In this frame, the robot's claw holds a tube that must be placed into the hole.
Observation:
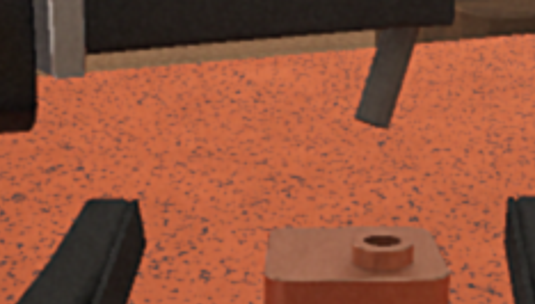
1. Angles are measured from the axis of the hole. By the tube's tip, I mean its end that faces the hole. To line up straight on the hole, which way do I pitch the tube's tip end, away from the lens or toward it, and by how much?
Away from the lens, 14°
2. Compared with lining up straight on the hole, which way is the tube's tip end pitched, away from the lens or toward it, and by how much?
Toward the lens, 14°
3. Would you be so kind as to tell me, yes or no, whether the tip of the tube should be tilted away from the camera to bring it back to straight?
Yes
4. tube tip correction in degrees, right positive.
16
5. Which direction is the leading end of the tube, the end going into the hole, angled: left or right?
left
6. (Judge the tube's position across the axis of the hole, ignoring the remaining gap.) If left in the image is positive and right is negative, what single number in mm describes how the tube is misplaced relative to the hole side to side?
+4.1 mm
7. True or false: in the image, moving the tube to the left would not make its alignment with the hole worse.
False
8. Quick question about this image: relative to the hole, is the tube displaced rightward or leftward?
It's displaced leftward.
